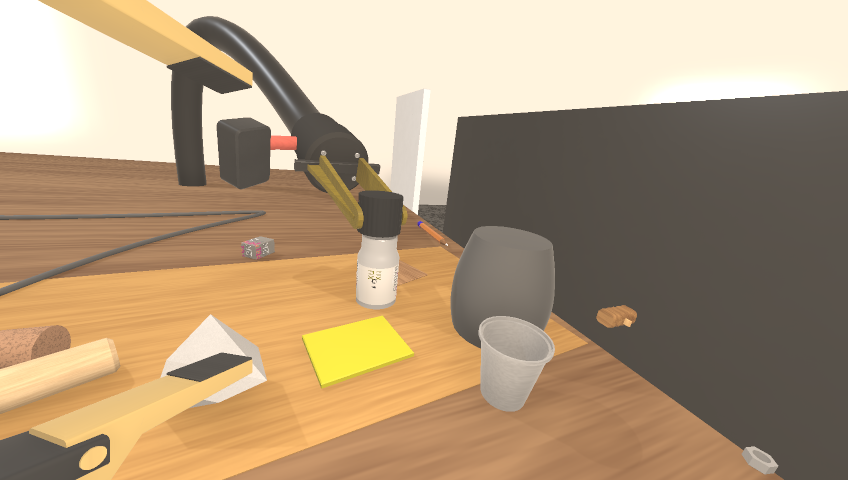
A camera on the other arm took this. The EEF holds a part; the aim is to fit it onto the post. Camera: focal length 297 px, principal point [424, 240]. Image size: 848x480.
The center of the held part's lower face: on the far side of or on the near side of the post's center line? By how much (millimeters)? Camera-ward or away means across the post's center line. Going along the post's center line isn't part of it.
Unclear from this view: somewhere between 6.0 mm to the near side and 6.0 mm to the far side. I'd look again from closer, or from another side.
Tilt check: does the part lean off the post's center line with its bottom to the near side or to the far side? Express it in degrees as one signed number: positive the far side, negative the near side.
0
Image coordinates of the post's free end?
[380, 234]
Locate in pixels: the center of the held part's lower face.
[379, 230]
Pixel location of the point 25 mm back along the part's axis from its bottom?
[381, 200]
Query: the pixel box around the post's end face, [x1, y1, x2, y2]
[362, 229, 396, 240]
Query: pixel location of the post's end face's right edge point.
[396, 235]
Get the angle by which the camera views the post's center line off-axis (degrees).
72 degrees
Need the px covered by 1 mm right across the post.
1.3
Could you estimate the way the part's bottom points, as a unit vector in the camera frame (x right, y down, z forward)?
[-0.11, 0.94, 0.31]
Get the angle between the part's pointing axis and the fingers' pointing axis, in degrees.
74 degrees
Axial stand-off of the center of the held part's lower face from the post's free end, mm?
2.6 mm
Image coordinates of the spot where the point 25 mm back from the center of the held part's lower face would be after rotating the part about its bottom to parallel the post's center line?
[381, 200]
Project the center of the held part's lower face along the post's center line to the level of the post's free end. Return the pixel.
[378, 233]
